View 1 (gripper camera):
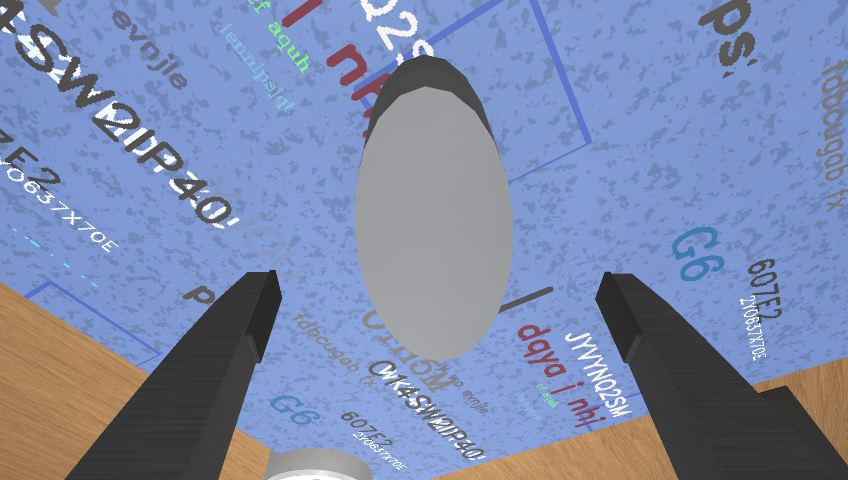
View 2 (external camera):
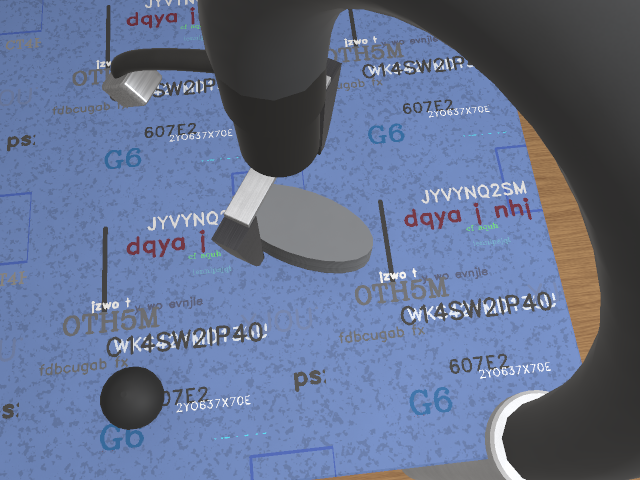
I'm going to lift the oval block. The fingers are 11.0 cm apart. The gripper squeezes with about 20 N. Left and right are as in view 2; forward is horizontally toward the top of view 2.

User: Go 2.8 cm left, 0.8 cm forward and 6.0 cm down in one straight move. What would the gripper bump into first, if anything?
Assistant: Nothing
